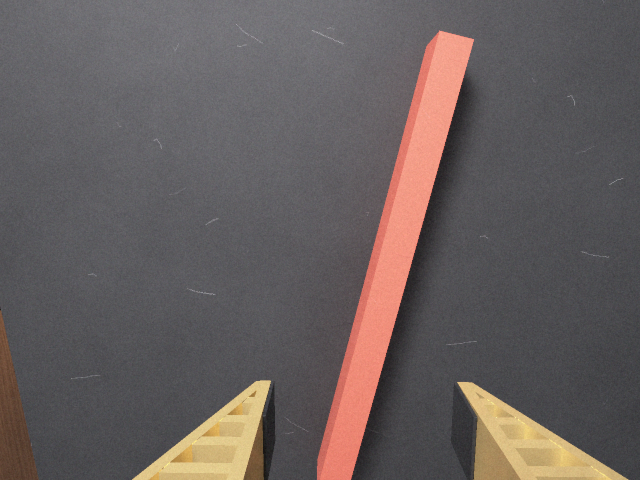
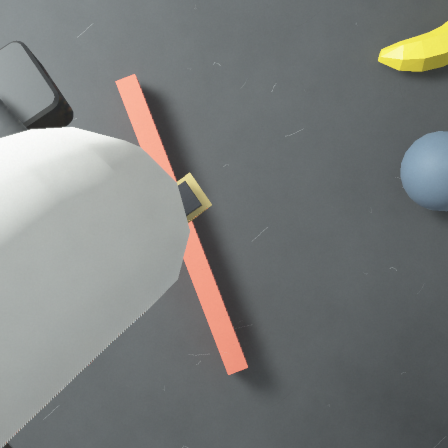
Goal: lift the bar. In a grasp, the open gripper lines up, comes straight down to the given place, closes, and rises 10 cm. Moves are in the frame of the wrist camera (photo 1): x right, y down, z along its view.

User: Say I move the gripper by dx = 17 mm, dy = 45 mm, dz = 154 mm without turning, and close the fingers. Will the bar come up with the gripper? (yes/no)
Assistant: yes

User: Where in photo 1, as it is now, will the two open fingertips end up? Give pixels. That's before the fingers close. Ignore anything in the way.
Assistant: (327, 392) and (407, 392)

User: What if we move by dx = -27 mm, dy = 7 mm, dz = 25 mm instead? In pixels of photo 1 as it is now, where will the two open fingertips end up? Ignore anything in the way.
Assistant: (199, 403) and (347, 405)

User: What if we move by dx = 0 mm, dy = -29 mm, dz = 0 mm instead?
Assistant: (274, 303) and (452, 304)
